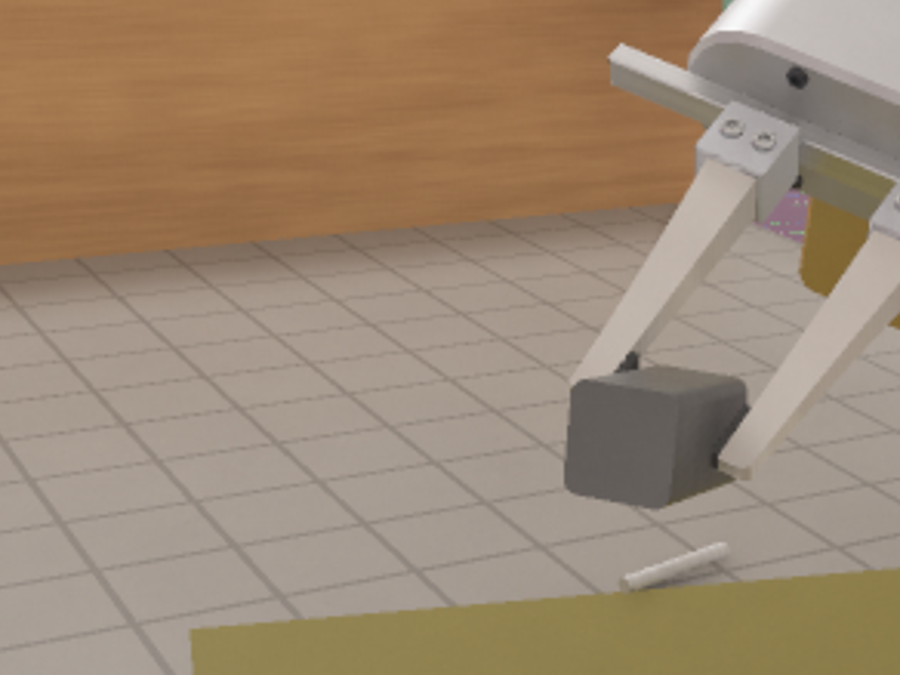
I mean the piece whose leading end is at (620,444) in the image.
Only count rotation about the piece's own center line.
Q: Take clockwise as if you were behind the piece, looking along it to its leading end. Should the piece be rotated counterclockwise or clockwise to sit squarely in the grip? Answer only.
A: Counterclockwise
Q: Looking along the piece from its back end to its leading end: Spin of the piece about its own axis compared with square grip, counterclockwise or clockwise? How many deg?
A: 15 degrees clockwise
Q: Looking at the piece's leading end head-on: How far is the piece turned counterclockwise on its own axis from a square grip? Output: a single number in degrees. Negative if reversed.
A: 15
